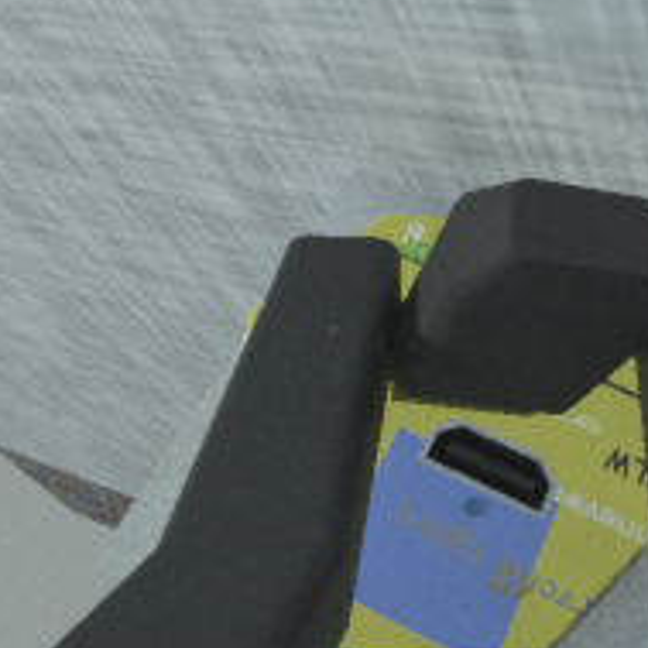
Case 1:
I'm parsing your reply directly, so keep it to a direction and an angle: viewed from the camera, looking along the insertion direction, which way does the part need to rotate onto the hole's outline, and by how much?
clockwise 22°

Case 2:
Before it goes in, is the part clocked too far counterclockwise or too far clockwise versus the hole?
counterclockwise

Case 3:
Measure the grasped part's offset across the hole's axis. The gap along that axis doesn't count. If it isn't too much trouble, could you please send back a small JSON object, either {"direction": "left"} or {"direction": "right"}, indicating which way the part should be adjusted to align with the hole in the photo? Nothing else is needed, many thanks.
{"direction": "right"}

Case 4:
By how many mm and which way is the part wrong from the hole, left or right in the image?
4.7 mm left

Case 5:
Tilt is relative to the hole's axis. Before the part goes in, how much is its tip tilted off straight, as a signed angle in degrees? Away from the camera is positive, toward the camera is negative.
+4°

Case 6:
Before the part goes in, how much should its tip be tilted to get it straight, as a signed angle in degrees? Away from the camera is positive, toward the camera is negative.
-4°

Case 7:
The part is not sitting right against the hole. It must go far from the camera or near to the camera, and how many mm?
Far from the camera, by 1.7 mm.

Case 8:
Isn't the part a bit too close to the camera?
Yes

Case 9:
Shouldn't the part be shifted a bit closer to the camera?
No

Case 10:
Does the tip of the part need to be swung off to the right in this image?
Yes.

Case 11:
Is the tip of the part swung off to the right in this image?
No.
